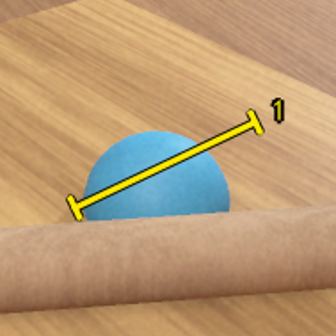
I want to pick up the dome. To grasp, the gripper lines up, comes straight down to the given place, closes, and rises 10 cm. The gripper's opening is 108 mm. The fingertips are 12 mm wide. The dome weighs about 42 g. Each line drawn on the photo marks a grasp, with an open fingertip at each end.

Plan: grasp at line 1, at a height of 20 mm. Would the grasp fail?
Yes.
